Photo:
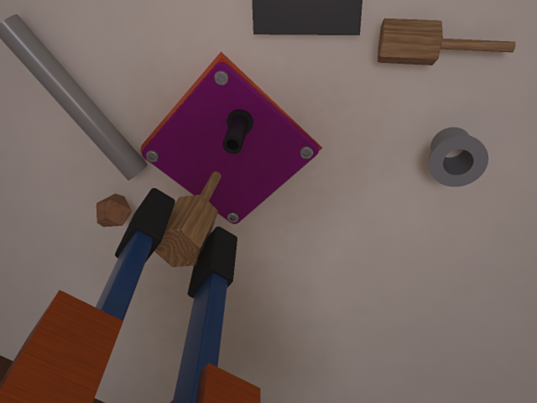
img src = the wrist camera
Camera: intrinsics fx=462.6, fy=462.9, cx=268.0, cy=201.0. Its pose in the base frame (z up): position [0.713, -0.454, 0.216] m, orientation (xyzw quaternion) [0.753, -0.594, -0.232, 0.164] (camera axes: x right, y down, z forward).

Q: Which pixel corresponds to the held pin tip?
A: (216, 175)

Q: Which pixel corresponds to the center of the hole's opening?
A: (232, 145)

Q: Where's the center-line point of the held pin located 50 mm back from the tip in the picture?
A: (180, 242)

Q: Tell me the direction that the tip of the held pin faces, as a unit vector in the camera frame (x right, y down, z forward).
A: [0.16, -0.52, 0.84]

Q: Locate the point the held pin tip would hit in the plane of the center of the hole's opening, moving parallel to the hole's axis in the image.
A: (220, 164)

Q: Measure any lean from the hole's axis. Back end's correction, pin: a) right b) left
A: a

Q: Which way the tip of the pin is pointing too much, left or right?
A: It points too much to the right.

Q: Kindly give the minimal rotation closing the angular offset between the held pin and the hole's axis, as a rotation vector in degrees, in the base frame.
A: [4, -2, 0]

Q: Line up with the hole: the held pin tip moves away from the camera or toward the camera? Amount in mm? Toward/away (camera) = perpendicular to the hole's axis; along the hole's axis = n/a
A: Toward, 11.7 mm

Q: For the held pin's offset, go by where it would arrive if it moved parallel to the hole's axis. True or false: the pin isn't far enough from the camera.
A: False

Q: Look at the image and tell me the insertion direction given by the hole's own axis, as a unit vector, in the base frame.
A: [0.04, 0.07, -1.00]

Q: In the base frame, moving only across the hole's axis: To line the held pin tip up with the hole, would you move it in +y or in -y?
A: -y

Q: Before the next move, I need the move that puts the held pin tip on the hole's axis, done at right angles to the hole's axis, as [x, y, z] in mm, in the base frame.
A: [11.3, -3.9, 0.2]

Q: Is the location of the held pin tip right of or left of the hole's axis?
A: Left
